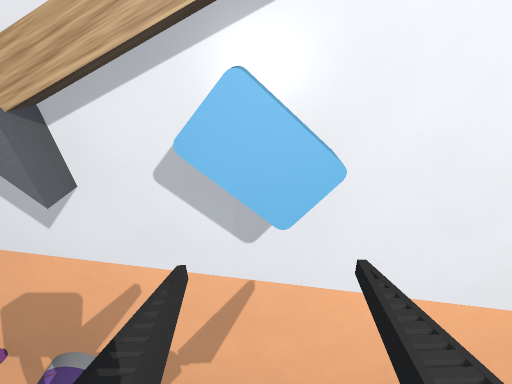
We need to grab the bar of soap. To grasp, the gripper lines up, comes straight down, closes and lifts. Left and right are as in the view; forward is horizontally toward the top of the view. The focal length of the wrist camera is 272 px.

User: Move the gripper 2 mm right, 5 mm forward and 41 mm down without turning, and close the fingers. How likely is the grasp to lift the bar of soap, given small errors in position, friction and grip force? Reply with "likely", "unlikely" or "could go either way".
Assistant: unlikely

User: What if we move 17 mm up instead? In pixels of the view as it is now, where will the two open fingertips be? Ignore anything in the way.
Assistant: [179, 297] and [367, 291]

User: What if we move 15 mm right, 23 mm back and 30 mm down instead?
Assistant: [223, 266] and [357, 262]

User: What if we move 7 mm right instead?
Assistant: [200, 271] and [369, 266]

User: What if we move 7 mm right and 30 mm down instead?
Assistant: [208, 237] and [351, 233]

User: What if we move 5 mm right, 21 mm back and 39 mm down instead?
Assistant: [209, 255] and [339, 250]

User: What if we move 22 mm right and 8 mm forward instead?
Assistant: [227, 260] and [401, 255]

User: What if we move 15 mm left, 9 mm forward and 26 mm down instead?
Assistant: [170, 229] and [319, 224]
